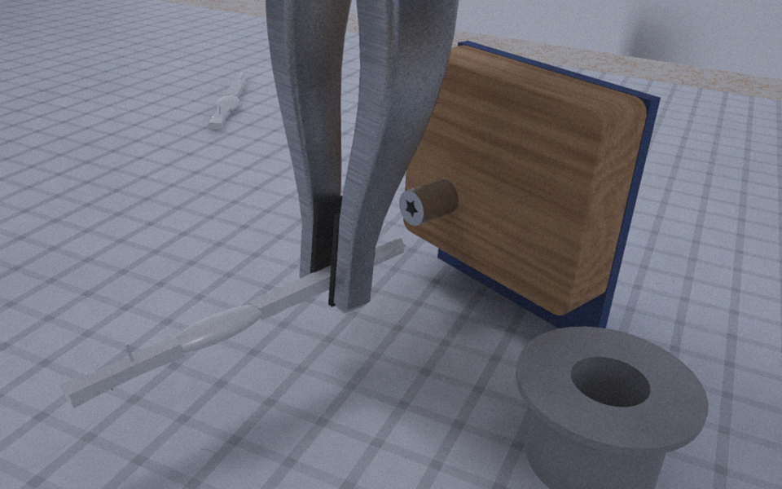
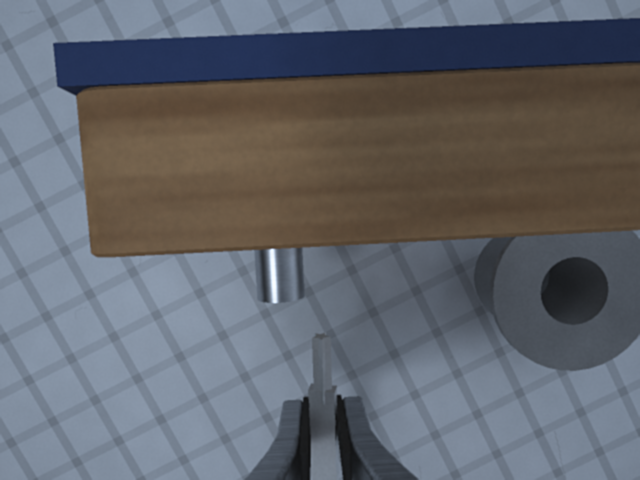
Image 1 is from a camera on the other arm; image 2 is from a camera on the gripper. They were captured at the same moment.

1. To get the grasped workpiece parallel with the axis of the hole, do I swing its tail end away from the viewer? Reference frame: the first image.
no
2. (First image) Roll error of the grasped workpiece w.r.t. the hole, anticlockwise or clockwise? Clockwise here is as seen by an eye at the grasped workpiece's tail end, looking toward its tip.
anticlockwise
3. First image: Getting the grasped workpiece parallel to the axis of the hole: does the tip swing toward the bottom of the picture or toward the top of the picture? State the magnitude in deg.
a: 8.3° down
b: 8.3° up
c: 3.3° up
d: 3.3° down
d
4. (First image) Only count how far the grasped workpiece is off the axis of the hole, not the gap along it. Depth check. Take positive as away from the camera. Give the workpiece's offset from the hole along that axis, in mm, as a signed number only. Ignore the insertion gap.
-4.1
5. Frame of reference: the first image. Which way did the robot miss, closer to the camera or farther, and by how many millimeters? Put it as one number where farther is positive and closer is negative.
-4.1 mm
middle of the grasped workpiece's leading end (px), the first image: (401,244)
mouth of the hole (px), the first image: (411,208)
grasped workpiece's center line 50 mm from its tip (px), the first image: (245,315)
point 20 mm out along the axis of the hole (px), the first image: (358,226)
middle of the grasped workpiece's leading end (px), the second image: (321,336)
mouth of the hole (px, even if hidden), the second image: (281,297)
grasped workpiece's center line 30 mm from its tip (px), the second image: (324,448)
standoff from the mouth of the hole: 11.0 mm
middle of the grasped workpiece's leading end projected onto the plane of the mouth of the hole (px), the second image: (318,290)
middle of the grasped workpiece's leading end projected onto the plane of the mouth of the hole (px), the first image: (429,233)
